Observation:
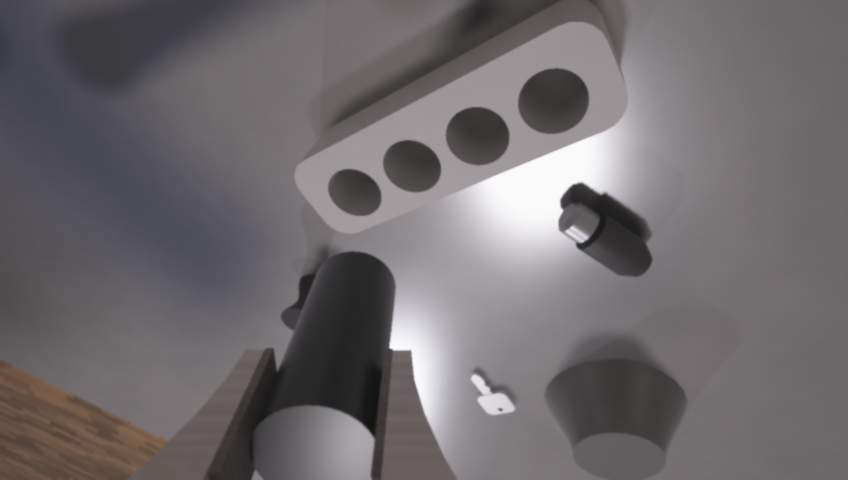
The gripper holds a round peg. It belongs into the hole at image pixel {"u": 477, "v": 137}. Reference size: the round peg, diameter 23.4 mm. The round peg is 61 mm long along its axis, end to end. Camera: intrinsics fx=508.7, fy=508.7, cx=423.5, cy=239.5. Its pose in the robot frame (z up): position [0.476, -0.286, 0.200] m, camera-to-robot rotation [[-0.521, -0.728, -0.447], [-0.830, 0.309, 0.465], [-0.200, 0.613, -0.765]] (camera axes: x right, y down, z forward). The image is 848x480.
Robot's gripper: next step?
Swing the round peg's back end 7° left and 17° to the far side, pivoting on its tip. Move the round peg 20.7 mm right and 21.6 mm to the near side. Then push it straight in.
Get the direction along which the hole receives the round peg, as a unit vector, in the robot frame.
[0.00, 0.00, -1.00]
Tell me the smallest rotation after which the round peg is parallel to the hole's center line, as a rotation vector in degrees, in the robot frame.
[-17, -6, 0]
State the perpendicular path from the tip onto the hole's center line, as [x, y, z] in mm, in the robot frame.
[-1.1, -29.9, 0.0]
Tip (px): (355, 287)
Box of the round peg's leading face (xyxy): [314, 251, 395, 321]
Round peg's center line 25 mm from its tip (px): (342, 338)
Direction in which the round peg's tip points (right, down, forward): [0.00, -0.42, 0.91]
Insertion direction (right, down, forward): [0.20, -0.61, 0.76]
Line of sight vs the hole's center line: 28°
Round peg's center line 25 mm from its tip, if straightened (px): (325, 355)
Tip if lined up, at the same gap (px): (444, 260)
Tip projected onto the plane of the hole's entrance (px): (409, 165)
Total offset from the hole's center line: 29.9 mm
